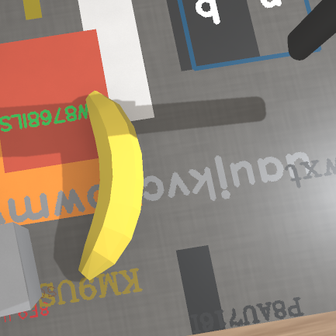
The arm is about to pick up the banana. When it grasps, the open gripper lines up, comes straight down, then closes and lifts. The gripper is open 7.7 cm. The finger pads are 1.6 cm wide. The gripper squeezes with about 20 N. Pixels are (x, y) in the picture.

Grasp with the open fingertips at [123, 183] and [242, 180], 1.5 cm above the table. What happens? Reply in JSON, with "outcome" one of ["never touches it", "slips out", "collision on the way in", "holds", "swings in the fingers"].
{"outcome": "collision on the way in"}
